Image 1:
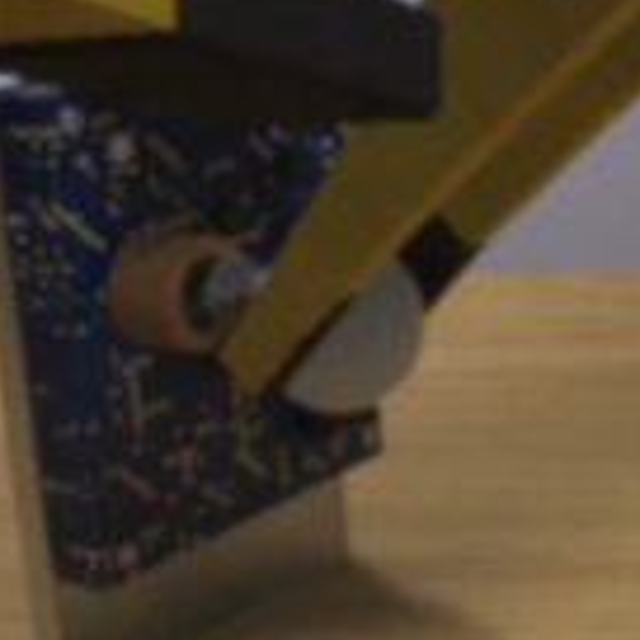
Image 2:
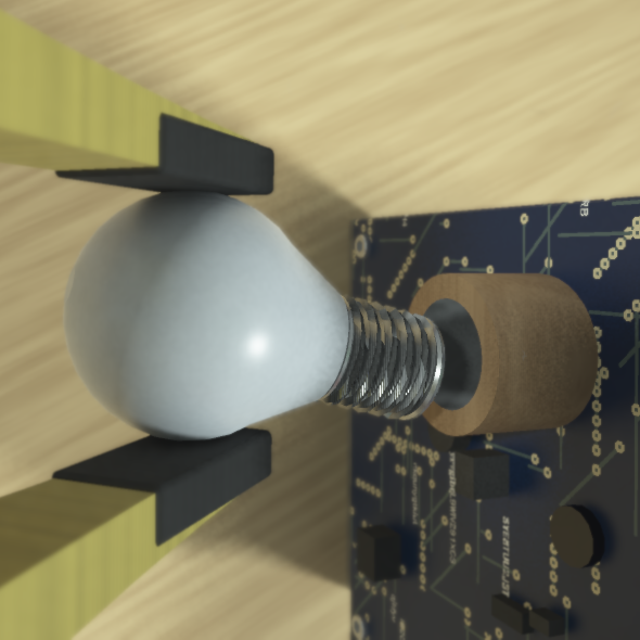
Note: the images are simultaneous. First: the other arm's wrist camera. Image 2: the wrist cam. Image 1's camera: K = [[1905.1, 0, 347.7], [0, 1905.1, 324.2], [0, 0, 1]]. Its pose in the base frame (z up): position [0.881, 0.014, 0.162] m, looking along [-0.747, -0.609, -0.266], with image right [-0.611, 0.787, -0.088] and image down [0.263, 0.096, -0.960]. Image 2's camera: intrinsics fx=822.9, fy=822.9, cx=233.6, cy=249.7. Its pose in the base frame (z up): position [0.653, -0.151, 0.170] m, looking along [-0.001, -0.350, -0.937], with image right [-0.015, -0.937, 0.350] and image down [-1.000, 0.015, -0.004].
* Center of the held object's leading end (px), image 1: (234, 294)
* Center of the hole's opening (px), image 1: (208, 294)
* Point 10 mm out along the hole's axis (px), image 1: (249, 299)
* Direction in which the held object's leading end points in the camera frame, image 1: [-0.60, -0.17, 0.78]
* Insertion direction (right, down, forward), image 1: [-0.77, -0.10, 0.63]
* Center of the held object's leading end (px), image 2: (414, 368)
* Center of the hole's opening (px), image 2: (447, 353)
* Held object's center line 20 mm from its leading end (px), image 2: (275, 334)
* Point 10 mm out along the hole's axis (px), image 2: (380, 356)
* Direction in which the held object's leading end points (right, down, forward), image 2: [0.91, 0.25, 0.33]
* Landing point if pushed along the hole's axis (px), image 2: (447, 366)
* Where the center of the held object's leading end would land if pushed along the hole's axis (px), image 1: (214, 291)
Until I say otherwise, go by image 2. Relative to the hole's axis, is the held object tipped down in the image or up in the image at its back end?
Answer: Up
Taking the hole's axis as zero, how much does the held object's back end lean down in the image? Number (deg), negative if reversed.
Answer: -13.8
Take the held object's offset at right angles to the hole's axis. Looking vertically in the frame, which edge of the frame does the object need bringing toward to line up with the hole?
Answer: The top edge
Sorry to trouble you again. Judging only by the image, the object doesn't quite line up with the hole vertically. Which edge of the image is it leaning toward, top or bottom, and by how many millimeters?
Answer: Bottom, 1.7 mm
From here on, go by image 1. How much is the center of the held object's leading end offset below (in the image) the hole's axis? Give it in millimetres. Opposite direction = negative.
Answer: -0.6
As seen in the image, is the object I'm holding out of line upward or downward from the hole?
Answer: upward
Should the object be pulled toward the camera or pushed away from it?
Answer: pulled
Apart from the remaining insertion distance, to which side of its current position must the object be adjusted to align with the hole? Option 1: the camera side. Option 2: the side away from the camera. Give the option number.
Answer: 1
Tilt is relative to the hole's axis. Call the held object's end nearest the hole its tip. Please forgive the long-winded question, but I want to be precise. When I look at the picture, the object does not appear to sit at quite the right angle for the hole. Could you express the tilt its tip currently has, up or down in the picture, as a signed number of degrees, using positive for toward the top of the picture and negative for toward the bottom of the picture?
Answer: +5.2°
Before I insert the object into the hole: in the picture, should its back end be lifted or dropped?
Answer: Lifted
